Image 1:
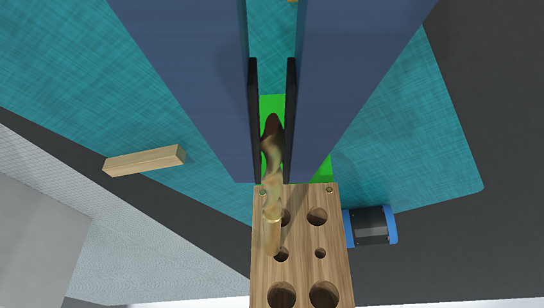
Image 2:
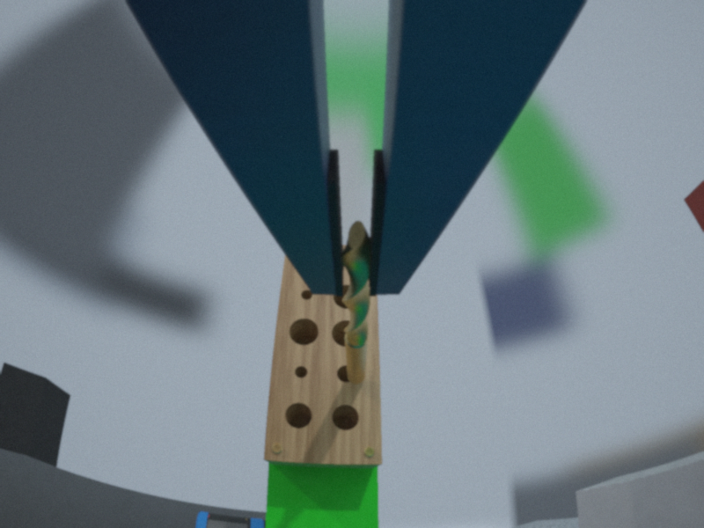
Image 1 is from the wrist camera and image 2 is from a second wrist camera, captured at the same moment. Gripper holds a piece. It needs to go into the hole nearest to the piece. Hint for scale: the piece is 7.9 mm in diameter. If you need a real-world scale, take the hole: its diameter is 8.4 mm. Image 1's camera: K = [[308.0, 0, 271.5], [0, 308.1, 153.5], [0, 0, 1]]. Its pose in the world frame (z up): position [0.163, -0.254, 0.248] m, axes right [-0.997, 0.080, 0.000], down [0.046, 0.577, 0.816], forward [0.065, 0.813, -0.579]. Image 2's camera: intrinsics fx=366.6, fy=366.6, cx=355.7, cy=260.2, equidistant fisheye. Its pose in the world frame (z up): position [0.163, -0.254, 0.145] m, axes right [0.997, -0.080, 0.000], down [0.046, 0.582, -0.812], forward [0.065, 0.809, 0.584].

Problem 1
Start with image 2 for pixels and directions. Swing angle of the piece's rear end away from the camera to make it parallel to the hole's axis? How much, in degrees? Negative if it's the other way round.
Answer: +1
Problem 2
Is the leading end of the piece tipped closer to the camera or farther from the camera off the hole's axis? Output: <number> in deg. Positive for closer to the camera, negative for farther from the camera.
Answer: -1
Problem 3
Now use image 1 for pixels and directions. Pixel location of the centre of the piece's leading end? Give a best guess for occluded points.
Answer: [271, 249]
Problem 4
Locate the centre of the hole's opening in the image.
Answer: [280, 253]
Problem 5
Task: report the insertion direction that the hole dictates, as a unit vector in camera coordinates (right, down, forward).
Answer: [0.08, 0.58, 0.81]
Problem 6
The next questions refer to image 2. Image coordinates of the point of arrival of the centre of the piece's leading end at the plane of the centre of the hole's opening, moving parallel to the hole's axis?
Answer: [355, 377]
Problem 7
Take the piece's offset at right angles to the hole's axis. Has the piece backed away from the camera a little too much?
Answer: No
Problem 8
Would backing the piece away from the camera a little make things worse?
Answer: No
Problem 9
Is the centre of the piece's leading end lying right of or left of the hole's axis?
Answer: right
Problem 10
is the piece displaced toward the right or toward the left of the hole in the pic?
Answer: toward the right
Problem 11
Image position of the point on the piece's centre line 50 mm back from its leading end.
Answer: [356, 329]
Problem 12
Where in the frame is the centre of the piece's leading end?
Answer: [356, 376]
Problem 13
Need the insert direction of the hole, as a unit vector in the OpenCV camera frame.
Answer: [-0.08, 0.58, 0.81]
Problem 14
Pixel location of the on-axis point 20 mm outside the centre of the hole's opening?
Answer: [348, 358]
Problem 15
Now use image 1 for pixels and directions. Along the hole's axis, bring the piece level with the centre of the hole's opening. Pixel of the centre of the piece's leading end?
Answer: [272, 250]
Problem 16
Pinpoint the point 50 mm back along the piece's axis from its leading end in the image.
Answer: [271, 206]
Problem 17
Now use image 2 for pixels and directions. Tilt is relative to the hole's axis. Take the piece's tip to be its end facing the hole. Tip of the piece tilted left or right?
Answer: Right
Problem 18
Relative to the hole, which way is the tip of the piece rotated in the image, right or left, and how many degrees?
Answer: Right, 4 degrees
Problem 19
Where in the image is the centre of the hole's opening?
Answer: [346, 373]
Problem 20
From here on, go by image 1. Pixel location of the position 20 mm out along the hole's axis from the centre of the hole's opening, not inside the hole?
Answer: [278, 240]
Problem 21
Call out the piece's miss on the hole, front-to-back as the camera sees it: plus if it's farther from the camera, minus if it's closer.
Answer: +2.6 mm
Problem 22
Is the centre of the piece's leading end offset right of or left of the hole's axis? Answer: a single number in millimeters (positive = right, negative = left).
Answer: -4.0
